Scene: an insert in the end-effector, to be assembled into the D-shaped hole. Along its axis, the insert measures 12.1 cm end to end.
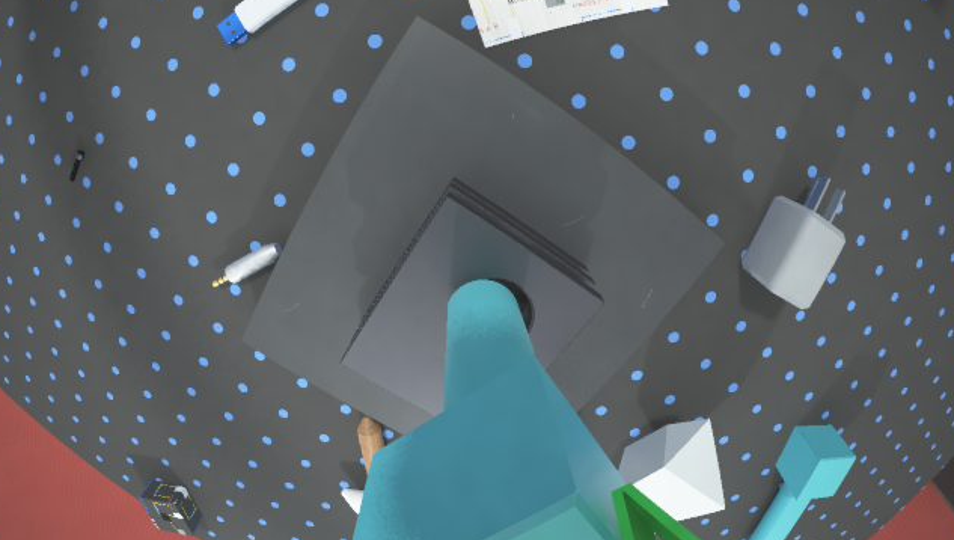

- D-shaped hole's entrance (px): [494, 316]
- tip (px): [482, 314]
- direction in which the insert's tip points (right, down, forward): [0.02, -0.33, 0.94]
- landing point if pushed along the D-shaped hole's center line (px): [482, 311]
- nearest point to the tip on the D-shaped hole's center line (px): [494, 319]
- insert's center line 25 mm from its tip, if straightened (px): [482, 351]
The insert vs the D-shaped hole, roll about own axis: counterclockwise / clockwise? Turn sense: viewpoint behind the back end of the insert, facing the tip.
clockwise
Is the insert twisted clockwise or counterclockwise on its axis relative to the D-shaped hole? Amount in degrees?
clockwise, 20°
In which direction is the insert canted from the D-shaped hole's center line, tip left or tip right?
left
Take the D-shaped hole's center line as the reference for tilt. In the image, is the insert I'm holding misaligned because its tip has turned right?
No
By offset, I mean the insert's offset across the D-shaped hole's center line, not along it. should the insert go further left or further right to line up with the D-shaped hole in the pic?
further right
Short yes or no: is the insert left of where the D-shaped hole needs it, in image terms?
Yes
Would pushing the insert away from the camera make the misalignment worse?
No
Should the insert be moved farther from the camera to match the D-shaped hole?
Yes
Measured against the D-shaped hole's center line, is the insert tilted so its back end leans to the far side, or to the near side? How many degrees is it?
near side, 5°
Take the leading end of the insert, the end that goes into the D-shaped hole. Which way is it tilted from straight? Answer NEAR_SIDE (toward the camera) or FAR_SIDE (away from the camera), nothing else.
FAR_SIDE
